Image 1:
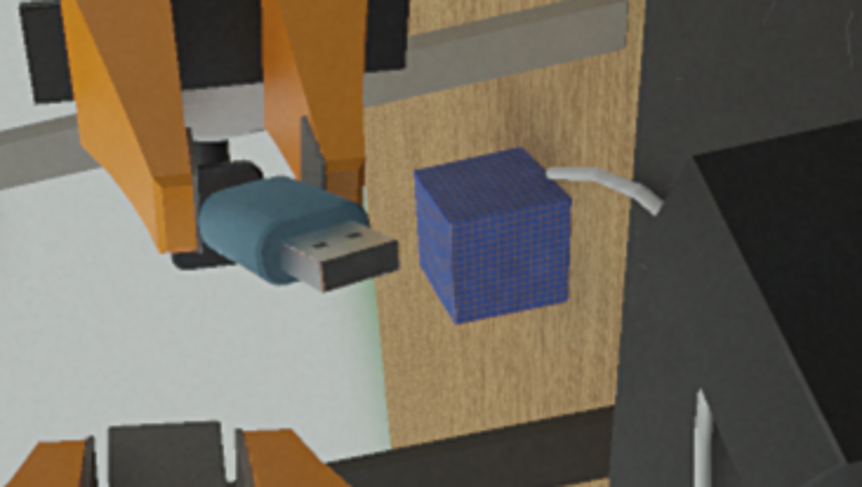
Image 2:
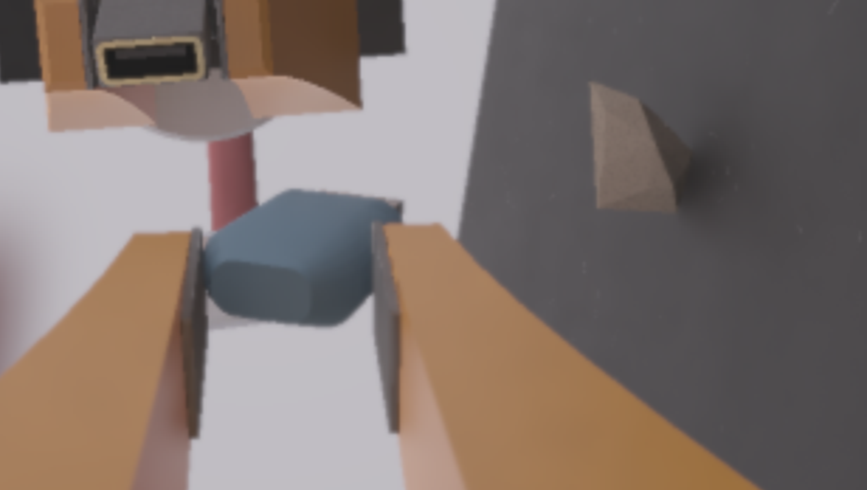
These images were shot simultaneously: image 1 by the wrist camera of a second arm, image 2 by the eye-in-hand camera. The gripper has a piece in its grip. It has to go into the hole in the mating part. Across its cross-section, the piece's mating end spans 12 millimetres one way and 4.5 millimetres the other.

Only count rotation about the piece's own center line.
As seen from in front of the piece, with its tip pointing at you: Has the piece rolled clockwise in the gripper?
no
